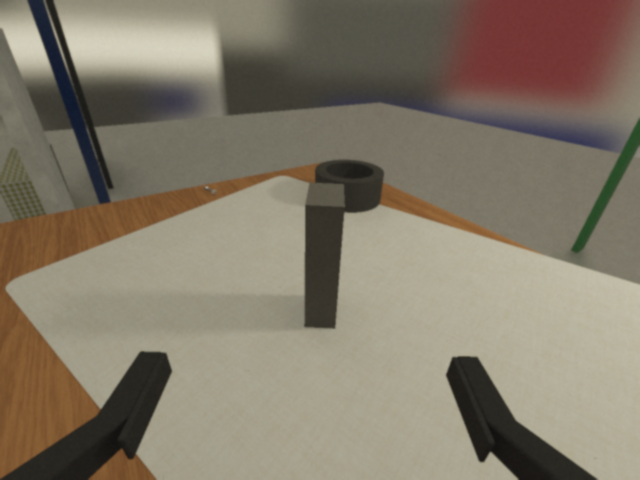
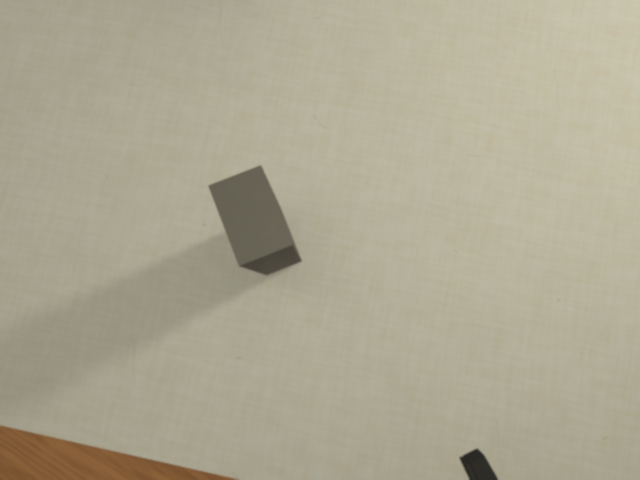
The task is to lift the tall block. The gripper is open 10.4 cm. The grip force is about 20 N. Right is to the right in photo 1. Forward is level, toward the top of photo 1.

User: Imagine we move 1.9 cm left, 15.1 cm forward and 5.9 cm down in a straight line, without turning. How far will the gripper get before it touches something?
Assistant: All the way
